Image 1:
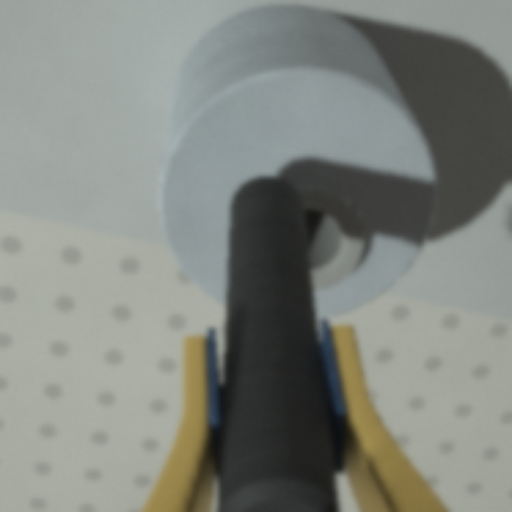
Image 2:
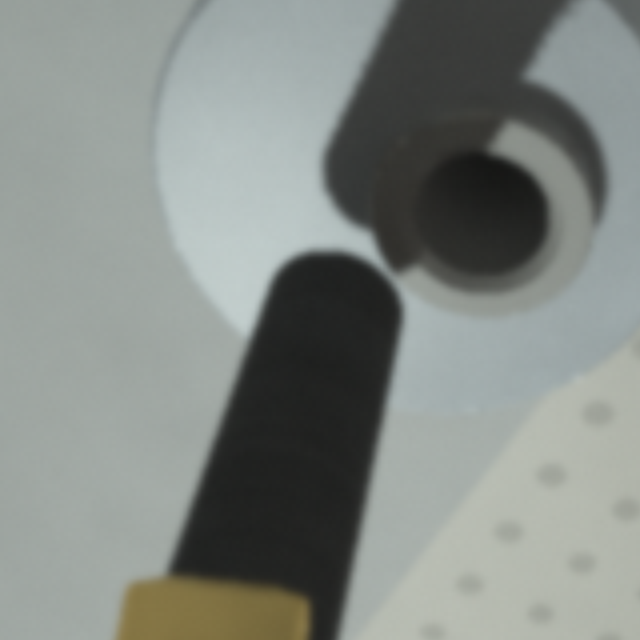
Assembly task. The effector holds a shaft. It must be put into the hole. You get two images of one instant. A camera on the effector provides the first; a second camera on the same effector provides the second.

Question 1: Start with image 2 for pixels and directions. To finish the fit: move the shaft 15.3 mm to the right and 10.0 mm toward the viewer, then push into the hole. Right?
Yes. It's already straight, so go ahead.
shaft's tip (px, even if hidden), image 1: (266, 206)
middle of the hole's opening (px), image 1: (308, 244)
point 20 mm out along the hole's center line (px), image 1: (316, 286)
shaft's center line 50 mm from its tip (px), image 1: (271, 330)
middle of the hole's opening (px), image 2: (481, 223)
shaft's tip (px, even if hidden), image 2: (337, 301)
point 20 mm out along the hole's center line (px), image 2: (471, 308)
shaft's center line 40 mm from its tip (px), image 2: (275, 525)
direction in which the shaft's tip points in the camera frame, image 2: [0.01, -0.68, 0.73]
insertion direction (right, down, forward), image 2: [0.00, -0.66, 0.75]
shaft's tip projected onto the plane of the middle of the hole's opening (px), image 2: (348, 263)
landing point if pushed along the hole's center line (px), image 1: (264, 189)
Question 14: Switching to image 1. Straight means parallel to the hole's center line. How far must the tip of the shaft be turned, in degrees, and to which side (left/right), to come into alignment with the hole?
2 degrees, left
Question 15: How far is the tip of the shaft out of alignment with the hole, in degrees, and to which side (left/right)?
2 degrees, right
